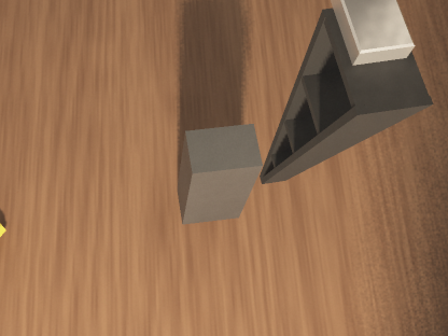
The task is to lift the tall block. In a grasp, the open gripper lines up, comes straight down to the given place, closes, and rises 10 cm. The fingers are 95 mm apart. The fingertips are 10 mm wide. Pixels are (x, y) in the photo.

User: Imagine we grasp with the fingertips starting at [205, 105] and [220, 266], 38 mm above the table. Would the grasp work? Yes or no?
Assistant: Yes
